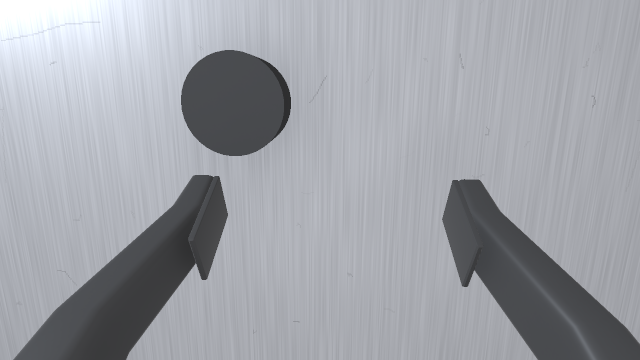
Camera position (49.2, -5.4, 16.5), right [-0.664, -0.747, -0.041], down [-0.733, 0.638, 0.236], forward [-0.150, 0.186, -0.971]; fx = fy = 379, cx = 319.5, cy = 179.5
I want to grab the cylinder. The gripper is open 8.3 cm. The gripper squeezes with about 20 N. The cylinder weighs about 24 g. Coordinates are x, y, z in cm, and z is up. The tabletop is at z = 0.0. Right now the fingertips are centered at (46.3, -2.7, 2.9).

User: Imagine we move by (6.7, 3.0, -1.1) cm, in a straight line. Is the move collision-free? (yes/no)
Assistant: no

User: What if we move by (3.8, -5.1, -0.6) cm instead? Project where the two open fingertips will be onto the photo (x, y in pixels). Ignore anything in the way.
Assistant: (255, 23) and (493, 23)

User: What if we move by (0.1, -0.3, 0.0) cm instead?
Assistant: (227, 189) and (451, 193)

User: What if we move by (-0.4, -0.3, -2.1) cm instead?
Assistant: (249, 184) and (444, 187)
